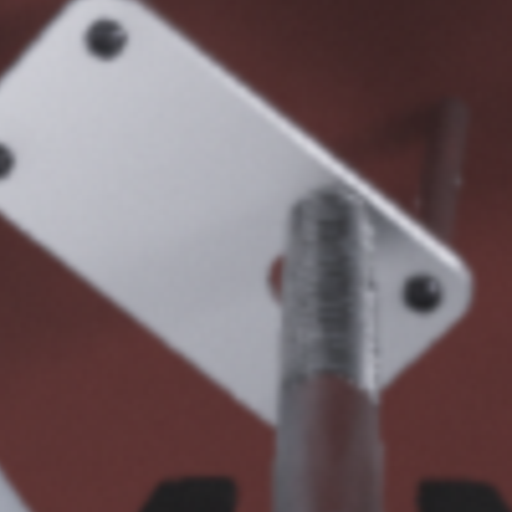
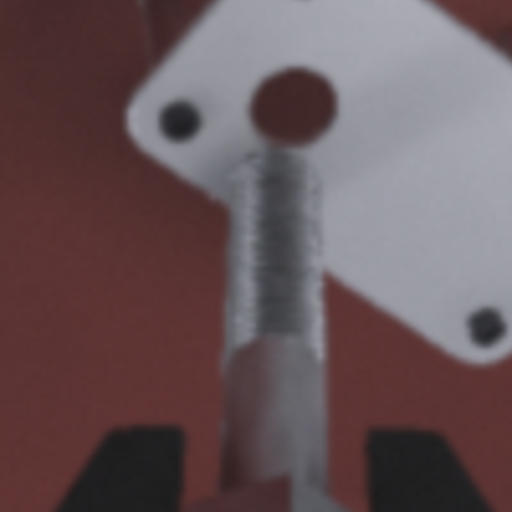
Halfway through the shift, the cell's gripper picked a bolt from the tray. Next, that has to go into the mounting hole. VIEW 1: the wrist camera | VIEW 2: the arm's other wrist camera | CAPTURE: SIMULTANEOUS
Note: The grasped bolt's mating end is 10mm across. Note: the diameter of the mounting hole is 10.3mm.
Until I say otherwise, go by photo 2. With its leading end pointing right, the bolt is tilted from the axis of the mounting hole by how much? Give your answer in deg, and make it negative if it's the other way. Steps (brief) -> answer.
Leading end at (275, 183)
50 mm back along its center line: (273, 504)
If it were straight, that would be at (353, 487)
The difference has a component of 82.0 px left
At about 11.61 px/mm, that's 82.0 / 11.61 = 7.1 mm
Its rear end leans asin(7.1 / 50) = 8° that way, so its leading end points right
Answer: 8
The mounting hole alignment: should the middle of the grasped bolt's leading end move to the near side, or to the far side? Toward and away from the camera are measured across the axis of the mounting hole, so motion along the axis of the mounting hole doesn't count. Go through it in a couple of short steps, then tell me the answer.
Photo 2: leading end at (275, 183), mounting hole at (293, 108)
Photo 1: leading end at (328, 223), mounting hole at (311, 284)
Let g be the gap along the axis, d the offset away from photo 2's camera, and s the offset to the right in photo 2
s ≈ -4.2 mm
In photo 2 it looks 7.3 mm out along the axis: 0.5 g + 0.87 d + 0.02 s = 7.3
In photo 1 it looks -6.8 mm out along the axis: 0.59 g - 0.72 d + 0.35 s = -6.8
Solving: g = 0.8 mm, d = 8.0 mm
Answer: Near side
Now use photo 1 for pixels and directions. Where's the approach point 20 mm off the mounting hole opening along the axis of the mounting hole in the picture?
(282, 399)
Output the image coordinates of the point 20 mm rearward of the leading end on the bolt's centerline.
(328, 331)
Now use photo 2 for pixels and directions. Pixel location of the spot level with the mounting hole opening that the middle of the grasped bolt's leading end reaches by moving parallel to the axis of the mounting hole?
(274, 179)
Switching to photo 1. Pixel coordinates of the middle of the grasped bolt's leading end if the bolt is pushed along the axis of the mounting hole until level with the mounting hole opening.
(329, 219)
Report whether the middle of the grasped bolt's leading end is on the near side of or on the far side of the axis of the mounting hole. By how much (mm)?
9.0 mm to the near side
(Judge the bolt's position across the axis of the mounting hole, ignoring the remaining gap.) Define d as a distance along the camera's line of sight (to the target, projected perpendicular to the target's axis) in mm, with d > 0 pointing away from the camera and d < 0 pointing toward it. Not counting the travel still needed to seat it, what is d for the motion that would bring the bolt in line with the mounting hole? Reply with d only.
9.0
